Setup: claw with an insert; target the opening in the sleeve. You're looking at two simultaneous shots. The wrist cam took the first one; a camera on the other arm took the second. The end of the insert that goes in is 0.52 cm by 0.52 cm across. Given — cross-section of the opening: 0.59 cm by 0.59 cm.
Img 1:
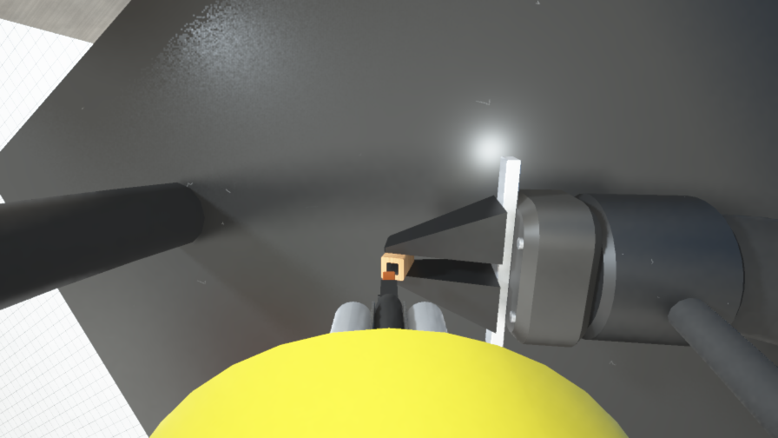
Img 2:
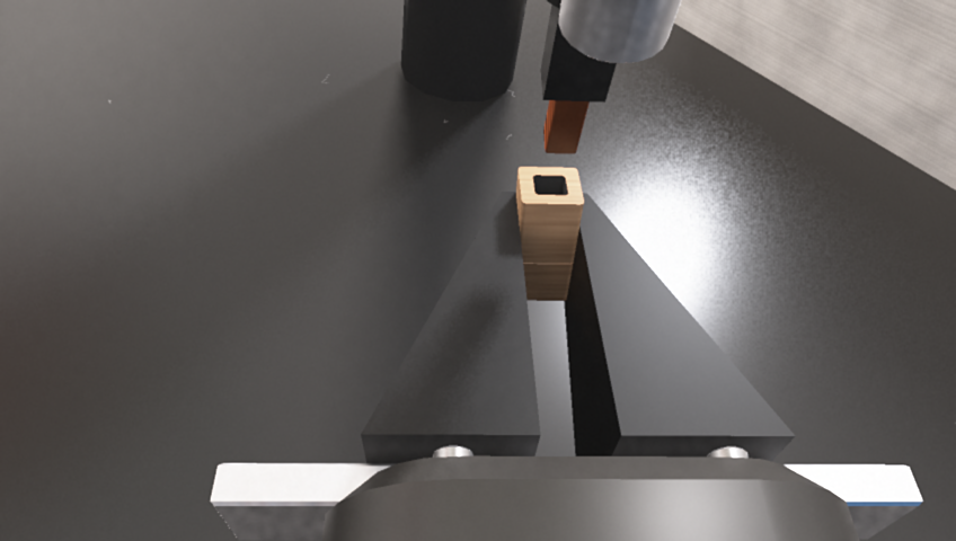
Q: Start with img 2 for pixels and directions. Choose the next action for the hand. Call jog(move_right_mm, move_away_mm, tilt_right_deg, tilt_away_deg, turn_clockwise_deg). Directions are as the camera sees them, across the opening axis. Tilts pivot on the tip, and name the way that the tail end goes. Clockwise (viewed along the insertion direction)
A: jog(-0.5, 1.0, -3, 15, 0)
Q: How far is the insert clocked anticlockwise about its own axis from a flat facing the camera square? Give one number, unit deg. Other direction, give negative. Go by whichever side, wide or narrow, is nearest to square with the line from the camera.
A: 14
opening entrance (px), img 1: (392, 268)
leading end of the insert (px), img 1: (389, 277)
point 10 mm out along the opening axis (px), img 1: (386, 277)
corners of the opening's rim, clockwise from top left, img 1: (386, 262), (398, 263), (398, 275), (386, 274)
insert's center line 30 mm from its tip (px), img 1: (389, 312)
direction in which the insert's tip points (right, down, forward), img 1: [0.00, -0.26, 0.96]
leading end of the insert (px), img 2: (559, 142)
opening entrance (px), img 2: (550, 185)
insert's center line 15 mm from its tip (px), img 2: (575, 74)
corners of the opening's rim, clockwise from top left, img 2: (532, 174), (565, 175), (569, 195), (535, 194)
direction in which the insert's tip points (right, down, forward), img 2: [-0.06, 0.51, 0.86]
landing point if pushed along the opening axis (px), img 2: (552, 188)
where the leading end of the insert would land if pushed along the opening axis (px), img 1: (394, 268)
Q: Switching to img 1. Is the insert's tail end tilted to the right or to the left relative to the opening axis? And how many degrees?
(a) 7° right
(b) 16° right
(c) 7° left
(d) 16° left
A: b
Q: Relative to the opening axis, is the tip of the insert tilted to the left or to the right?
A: left
